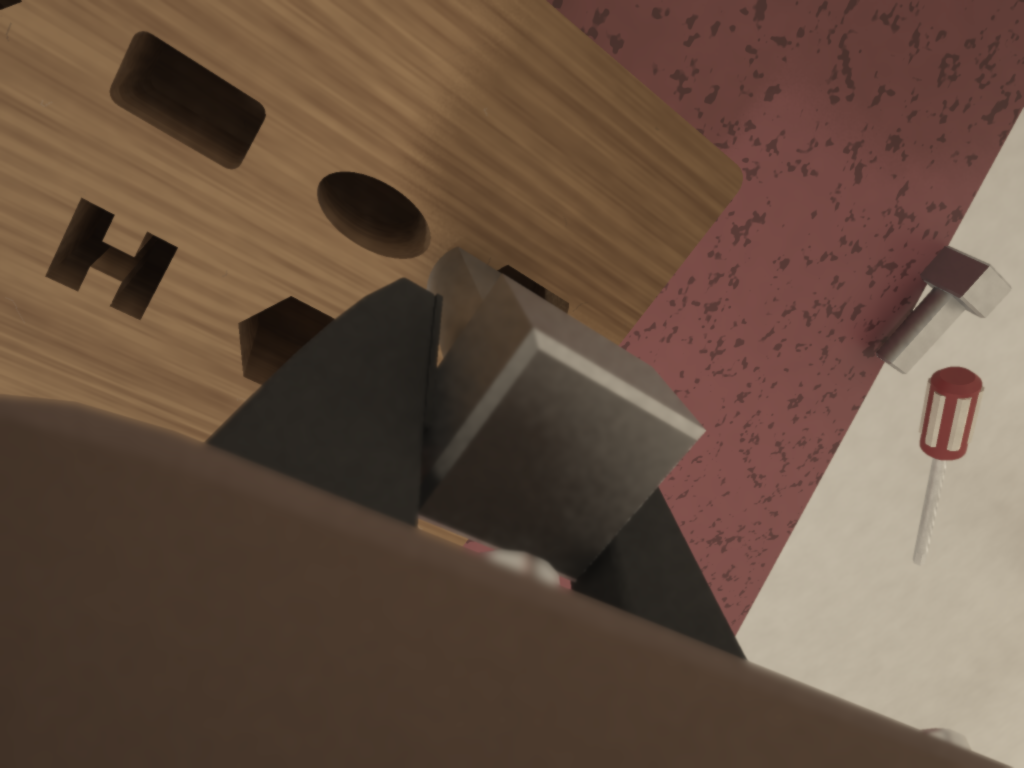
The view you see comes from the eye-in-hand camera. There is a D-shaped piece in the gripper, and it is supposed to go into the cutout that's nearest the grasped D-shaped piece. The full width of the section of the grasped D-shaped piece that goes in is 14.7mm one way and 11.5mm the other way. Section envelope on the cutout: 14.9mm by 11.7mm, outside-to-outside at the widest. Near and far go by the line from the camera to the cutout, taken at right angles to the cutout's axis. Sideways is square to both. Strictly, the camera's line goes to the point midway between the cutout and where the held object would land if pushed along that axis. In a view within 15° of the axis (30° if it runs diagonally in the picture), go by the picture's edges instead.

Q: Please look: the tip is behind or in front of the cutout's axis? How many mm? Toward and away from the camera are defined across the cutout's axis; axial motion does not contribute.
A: 7.0 mm in front
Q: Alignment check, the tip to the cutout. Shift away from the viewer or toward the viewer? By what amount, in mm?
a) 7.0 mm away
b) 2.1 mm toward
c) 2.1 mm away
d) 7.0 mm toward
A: a
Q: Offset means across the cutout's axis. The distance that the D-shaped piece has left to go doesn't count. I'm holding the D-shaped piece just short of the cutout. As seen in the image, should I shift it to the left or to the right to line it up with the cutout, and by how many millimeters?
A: To the right, 5.3 mm
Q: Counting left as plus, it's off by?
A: 5.3 mm
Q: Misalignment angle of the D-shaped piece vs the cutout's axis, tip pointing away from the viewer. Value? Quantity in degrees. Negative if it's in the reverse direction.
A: -0.2
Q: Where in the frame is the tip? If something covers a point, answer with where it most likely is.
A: (474, 287)
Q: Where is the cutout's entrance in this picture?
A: (523, 306)
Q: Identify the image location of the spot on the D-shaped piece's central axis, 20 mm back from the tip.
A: (499, 343)
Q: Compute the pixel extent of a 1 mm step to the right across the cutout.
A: 6.4
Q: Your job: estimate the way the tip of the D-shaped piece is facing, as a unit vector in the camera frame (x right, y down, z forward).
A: [-0.21, -0.47, 0.86]
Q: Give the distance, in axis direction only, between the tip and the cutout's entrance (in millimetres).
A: 1.1
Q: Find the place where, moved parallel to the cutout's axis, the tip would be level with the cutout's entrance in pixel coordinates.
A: (473, 285)
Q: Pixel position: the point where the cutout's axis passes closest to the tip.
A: (525, 309)
